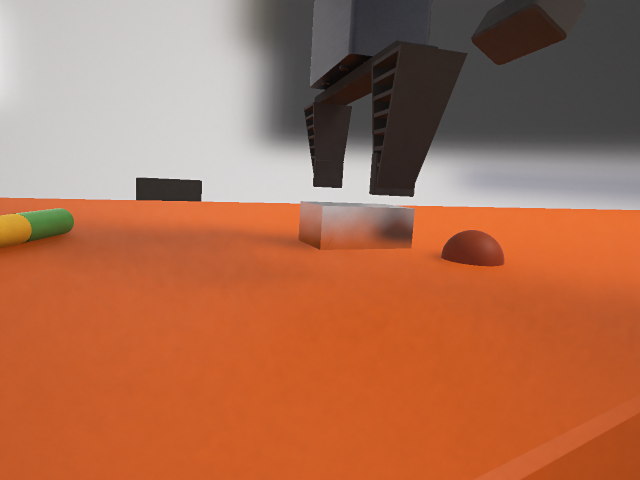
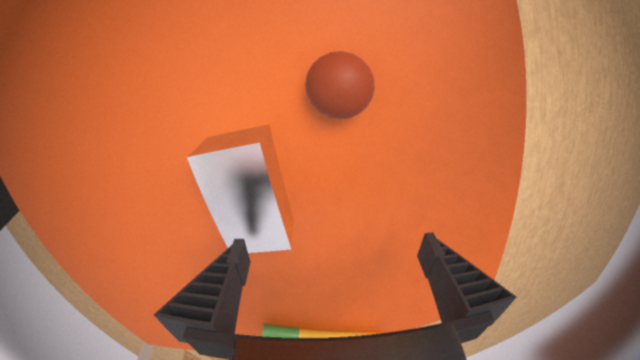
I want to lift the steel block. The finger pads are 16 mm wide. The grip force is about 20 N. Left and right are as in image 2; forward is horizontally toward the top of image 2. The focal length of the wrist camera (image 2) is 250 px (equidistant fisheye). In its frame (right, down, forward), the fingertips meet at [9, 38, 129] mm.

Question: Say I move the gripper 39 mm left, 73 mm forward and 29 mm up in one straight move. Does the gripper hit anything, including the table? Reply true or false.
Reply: false

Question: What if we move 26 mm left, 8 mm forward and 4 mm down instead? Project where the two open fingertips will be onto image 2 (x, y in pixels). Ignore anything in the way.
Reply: [203, 232] and [376, 231]

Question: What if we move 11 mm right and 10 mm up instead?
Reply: [265, 265] and [443, 255]

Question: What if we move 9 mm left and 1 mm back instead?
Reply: [233, 251] and [405, 247]

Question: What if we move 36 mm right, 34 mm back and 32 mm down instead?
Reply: [313, 251] and [437, 243]

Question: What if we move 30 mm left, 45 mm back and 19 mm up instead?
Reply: [213, 315] and [363, 318]

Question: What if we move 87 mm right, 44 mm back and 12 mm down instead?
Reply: [386, 277] and [493, 261]

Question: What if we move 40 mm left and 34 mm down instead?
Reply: [202, 211] and [344, 210]
